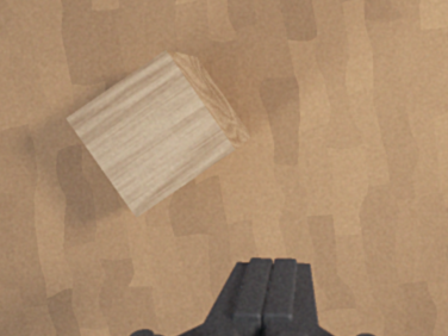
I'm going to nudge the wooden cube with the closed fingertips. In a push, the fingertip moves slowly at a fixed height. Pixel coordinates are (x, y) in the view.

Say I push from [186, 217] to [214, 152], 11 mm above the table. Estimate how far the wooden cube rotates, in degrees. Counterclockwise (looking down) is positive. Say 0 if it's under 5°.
17
